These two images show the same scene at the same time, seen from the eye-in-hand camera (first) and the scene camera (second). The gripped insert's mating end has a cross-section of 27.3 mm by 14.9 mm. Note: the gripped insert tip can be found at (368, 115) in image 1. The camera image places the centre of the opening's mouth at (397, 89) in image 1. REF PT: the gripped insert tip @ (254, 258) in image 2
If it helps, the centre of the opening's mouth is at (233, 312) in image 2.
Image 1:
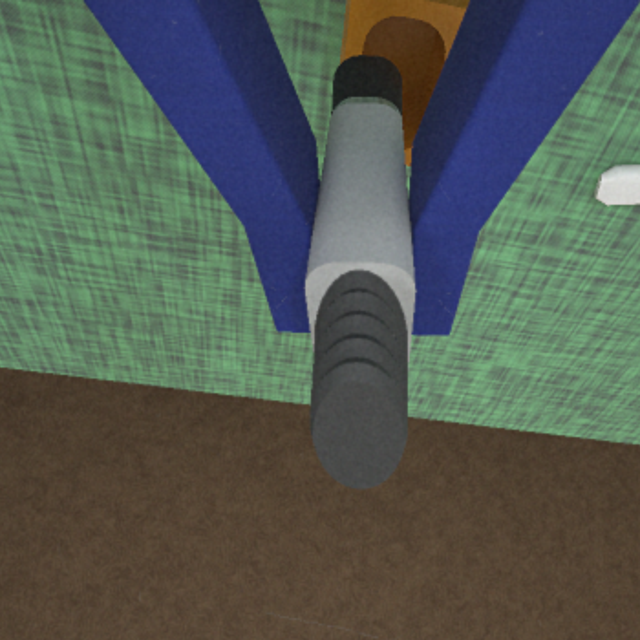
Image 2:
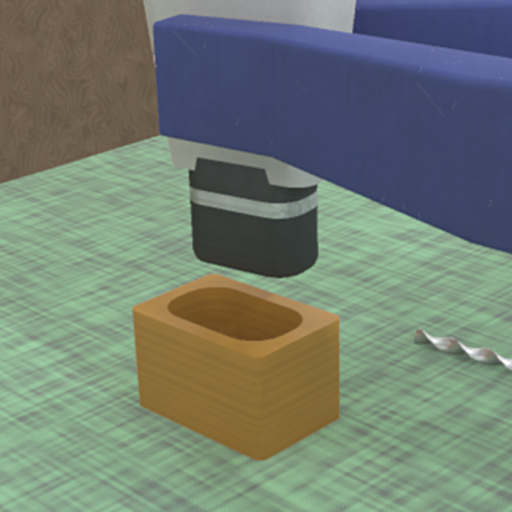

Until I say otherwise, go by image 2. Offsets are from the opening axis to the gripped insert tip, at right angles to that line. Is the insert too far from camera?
Yes
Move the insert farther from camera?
No
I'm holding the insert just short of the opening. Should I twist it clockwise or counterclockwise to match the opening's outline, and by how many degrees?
Clockwise, 9 degrees.
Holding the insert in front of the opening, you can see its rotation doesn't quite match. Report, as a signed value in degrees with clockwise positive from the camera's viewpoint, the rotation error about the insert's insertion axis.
-9 degrees
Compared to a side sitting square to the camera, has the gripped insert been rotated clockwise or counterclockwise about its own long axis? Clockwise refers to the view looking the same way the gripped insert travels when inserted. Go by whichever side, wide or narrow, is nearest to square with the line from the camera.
clockwise
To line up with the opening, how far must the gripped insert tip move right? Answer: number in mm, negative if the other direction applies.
-5
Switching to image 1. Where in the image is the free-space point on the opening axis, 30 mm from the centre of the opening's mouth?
(396, 187)
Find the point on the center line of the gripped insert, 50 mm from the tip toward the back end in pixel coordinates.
(363, 295)
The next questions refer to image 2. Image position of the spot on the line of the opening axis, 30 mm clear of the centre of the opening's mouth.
(228, 177)
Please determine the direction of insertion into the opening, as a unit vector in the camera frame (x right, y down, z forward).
[0.06, 0.91, 0.41]
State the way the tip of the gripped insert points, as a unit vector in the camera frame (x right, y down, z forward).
[0.06, 0.91, 0.41]
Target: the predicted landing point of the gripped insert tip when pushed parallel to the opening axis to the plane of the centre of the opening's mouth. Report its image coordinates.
(256, 302)
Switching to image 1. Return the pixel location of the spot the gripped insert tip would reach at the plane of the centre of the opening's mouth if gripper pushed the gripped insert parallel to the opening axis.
(368, 83)
